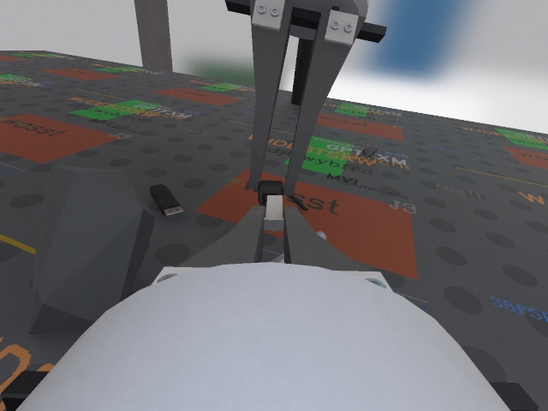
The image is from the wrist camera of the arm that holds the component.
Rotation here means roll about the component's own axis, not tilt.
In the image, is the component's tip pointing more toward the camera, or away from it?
away
